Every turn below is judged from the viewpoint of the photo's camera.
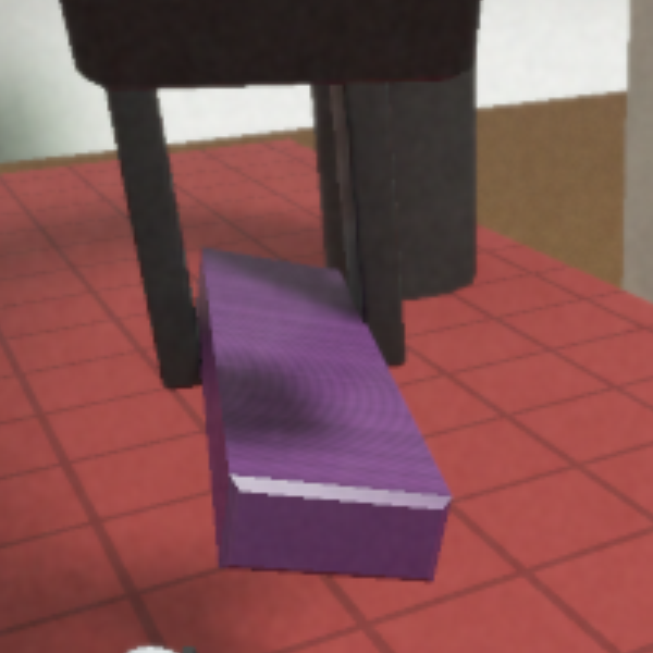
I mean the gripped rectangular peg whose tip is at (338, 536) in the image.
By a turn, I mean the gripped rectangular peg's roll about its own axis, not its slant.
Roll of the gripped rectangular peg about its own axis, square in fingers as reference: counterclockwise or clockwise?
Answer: Clockwise
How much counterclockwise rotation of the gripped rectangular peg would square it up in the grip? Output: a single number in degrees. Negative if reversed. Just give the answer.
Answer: 14
